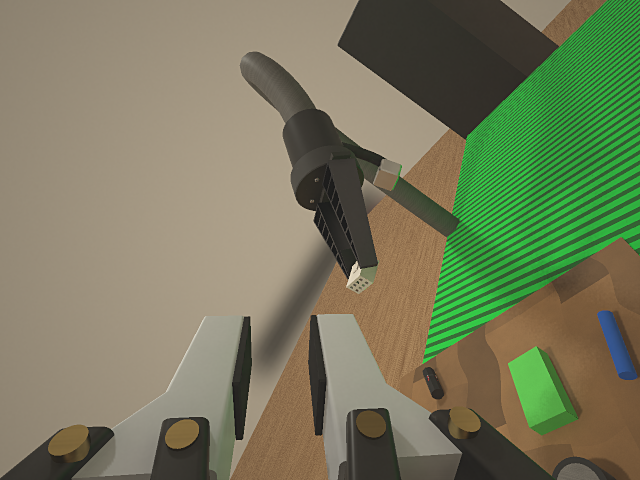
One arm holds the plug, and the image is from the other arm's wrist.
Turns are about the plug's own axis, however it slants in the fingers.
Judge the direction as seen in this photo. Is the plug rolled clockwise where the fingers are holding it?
Yes
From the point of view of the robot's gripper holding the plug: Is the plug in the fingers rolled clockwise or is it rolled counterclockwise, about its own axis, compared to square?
Counterclockwise
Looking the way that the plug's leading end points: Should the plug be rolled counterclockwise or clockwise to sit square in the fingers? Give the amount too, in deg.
Clockwise, 13 degrees
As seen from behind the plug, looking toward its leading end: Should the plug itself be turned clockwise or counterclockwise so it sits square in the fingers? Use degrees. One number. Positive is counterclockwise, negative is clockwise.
-13
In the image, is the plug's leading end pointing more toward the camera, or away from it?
Toward
